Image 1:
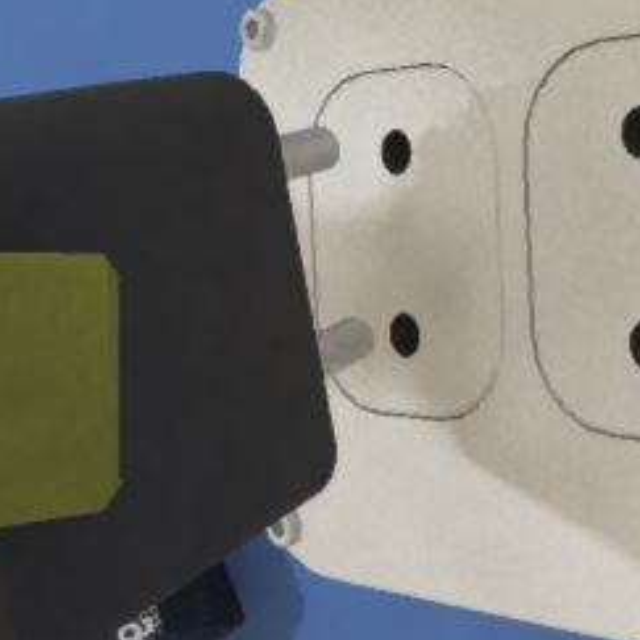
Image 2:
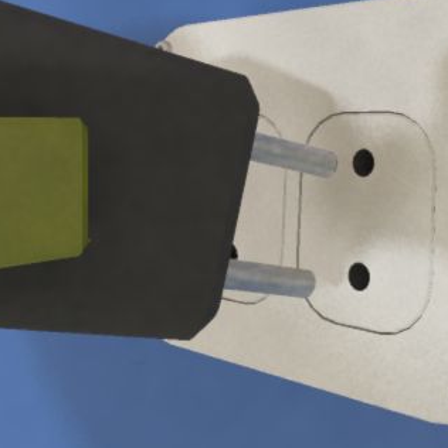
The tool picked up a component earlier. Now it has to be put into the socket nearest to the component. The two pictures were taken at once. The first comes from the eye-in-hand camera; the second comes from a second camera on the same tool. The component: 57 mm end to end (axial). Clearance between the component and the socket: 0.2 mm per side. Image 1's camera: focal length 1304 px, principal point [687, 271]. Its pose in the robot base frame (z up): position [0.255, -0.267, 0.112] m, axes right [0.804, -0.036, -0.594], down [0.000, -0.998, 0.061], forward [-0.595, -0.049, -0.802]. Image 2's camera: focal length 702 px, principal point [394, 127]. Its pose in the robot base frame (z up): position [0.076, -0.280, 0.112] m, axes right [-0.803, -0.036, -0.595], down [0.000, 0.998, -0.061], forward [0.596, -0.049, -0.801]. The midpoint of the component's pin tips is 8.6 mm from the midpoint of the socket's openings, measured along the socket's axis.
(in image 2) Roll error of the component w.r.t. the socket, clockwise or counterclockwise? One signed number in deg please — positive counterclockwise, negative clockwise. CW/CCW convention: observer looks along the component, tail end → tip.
0
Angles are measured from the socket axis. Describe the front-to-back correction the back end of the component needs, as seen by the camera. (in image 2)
Leaning toward the camera
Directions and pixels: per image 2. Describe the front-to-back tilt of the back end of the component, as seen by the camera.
Leaning away from the camera
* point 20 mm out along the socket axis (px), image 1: [232, 253]
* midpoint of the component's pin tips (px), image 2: [321, 224]
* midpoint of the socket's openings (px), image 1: [400, 244]
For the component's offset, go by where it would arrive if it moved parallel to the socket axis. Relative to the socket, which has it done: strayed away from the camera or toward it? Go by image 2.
away
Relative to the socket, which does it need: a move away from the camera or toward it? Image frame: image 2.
toward
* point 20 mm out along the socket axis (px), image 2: [273, 225]
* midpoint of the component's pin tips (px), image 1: [341, 243]
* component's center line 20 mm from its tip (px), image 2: [202, 201]
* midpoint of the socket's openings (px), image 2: [361, 219]
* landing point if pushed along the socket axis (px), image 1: [407, 239]
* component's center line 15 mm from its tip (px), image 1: [245, 280]
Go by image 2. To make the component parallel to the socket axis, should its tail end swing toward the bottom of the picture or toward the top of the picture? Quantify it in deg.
13 deg down
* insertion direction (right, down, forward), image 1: [0.59, -0.06, 0.80]
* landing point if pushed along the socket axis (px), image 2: [355, 221]
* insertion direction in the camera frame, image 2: [0.60, 0.06, 0.80]
